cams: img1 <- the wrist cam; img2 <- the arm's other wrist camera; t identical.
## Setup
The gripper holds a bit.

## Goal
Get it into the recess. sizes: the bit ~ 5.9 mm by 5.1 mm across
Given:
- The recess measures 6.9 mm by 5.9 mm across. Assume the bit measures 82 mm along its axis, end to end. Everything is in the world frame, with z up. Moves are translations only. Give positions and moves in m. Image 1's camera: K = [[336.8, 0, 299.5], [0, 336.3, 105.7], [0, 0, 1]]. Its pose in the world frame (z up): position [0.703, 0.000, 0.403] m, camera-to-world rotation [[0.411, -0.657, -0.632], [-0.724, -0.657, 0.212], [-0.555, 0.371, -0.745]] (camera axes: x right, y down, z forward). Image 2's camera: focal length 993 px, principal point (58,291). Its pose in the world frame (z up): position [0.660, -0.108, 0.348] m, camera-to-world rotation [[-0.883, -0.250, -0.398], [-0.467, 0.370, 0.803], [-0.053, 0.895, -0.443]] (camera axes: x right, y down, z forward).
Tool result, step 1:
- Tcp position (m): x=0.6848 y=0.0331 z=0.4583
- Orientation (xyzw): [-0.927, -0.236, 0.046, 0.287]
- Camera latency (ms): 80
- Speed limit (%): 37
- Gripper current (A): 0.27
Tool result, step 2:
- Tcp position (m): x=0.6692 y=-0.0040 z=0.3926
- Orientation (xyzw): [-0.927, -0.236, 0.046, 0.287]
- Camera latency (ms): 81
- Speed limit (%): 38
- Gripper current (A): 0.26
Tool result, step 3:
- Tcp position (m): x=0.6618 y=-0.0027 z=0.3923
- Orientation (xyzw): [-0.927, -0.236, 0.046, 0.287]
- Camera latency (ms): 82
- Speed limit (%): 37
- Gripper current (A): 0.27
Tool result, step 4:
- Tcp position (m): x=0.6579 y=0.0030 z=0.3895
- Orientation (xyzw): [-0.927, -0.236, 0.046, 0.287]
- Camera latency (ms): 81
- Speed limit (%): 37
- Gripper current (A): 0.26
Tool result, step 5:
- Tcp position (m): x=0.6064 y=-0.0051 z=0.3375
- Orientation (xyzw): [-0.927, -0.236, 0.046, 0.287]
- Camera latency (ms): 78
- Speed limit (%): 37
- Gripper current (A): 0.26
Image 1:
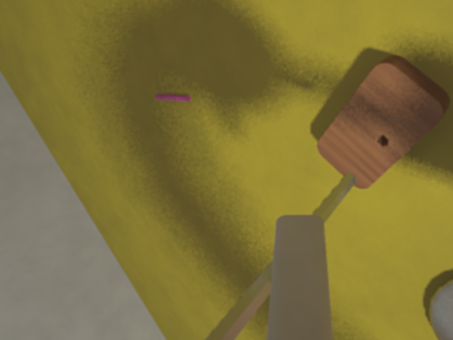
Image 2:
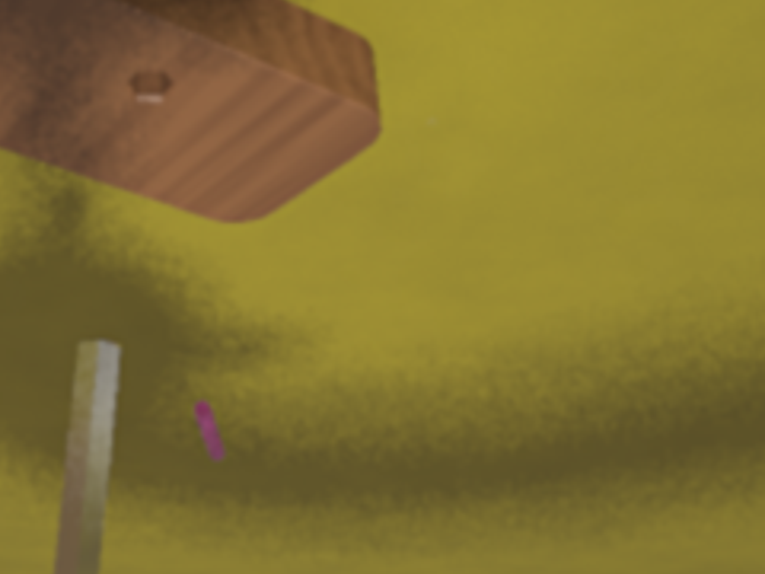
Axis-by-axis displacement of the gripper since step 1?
x=-0.0784 y=-0.0382 z=-0.1208
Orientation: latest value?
[-0.927, -0.236, 0.046, 0.287]
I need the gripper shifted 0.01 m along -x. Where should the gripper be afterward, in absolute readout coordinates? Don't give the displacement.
x=0.5964 y=-0.0051 z=0.3375
